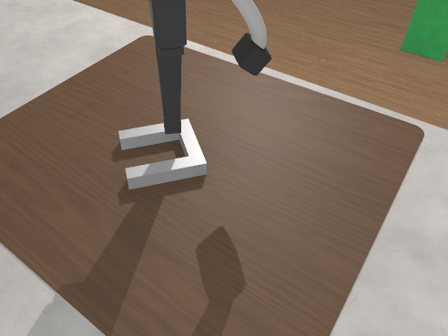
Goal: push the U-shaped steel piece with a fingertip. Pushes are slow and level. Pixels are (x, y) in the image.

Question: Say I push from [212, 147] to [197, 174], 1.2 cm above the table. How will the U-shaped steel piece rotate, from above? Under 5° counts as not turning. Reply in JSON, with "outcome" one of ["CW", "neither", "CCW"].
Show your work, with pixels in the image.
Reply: In the image, it goes mostly down.
The center of mass is at [167, 150].
The push's line passes right of the center of mass.
Pushing down, right of the center of mass, turns it clockwise.
Answer: {"outcome": "CW"}
